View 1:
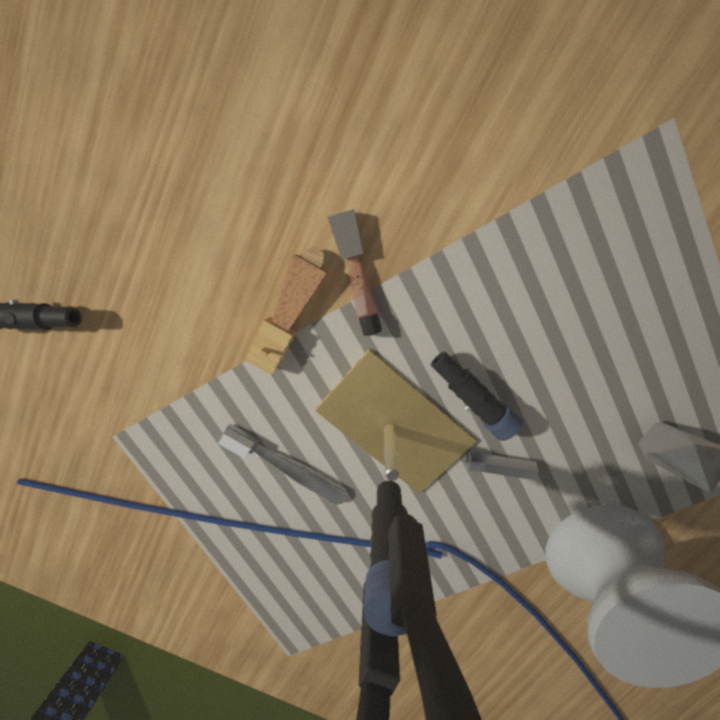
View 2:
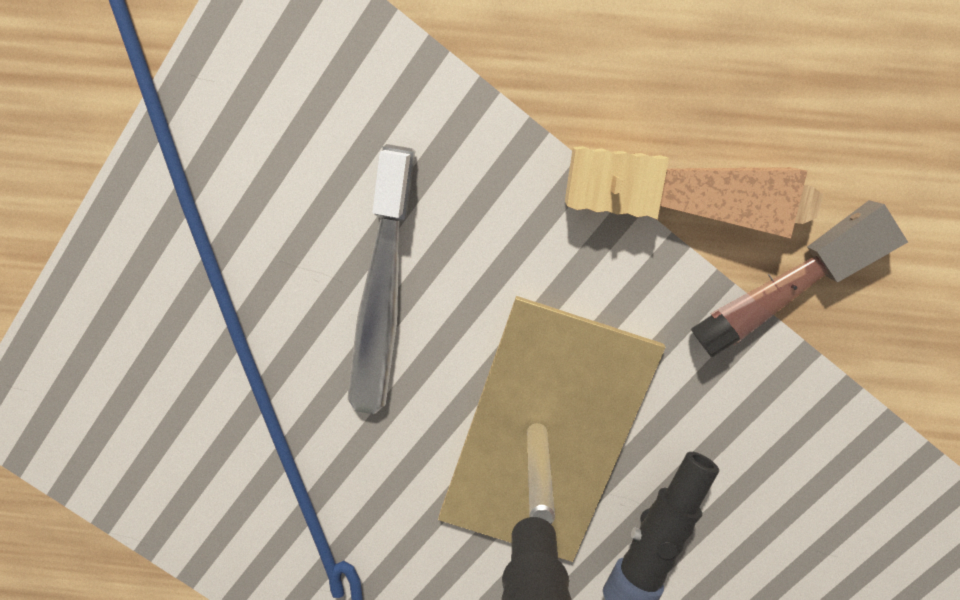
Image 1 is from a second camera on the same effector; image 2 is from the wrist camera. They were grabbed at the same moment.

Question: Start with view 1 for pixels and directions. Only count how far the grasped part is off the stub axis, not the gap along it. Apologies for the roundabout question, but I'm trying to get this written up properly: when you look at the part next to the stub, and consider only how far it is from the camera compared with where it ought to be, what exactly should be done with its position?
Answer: Move it closer to the camera
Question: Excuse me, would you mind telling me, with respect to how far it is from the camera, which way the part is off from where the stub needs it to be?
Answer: Too far from the camera
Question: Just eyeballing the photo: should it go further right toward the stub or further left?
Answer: It should go further right.
